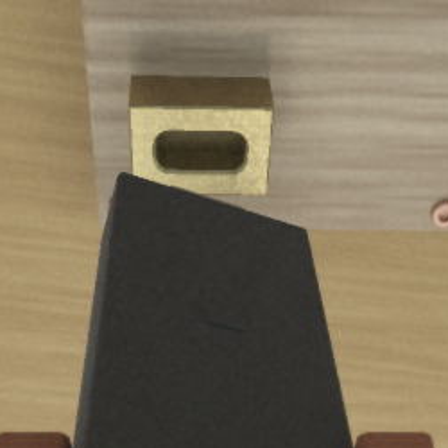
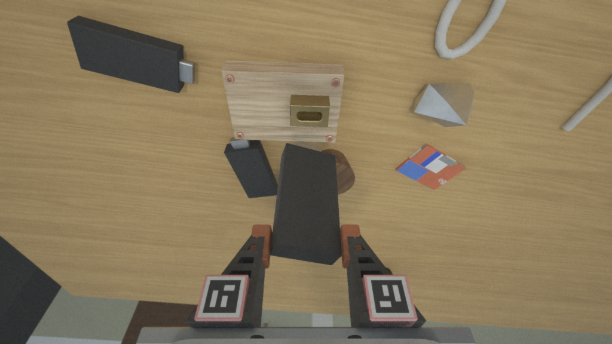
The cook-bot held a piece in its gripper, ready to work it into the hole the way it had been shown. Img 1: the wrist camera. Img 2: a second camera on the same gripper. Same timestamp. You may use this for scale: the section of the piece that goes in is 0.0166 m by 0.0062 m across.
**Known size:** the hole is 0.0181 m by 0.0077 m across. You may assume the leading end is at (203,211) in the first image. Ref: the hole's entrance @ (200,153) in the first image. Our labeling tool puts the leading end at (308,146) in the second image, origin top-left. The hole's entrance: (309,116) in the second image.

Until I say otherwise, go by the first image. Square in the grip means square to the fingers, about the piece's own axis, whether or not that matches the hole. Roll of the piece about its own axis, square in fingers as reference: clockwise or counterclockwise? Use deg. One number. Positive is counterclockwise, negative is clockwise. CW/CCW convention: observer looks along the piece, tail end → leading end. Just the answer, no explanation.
-18
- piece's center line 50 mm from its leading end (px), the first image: (209,385)
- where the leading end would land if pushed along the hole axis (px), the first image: (201,136)
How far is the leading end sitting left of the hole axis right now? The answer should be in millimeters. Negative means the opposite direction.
-0.2
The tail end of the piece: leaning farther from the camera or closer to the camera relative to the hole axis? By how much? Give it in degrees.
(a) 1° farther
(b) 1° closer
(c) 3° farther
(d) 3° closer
d
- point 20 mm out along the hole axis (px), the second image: (309,134)
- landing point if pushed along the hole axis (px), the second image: (309,120)
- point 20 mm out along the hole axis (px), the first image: (201,203)
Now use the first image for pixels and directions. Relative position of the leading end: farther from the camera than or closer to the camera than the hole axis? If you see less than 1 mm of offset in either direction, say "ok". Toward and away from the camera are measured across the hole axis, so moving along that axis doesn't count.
closer
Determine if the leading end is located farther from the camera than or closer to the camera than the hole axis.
closer
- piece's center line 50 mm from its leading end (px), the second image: (306,210)
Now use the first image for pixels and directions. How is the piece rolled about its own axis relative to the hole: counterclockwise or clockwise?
clockwise
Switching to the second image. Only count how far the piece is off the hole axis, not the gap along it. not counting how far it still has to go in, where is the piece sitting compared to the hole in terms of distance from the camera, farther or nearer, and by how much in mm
farther, 3.3 mm
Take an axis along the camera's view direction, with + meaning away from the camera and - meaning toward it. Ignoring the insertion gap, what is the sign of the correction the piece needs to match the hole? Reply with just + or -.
-
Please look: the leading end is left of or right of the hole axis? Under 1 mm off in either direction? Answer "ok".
ok
